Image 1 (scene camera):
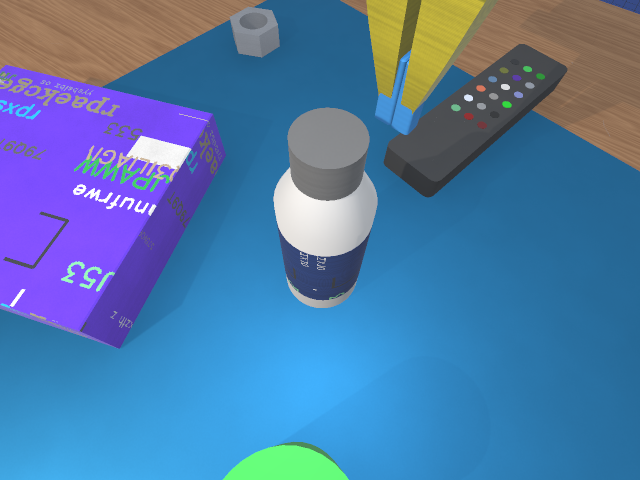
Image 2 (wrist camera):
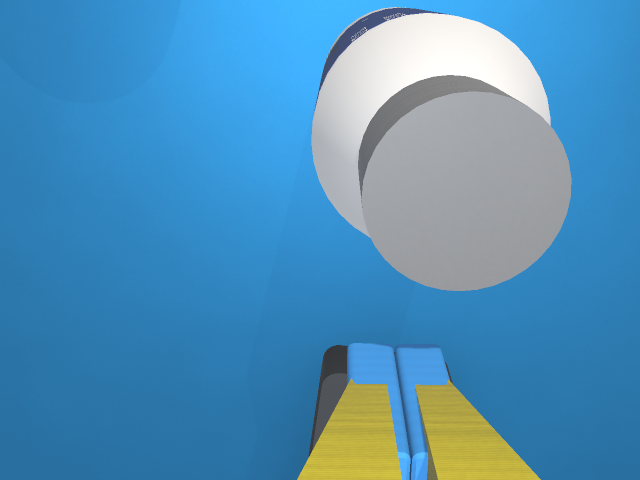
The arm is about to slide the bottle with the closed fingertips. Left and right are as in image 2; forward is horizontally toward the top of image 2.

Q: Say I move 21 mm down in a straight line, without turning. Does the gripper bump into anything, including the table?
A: No
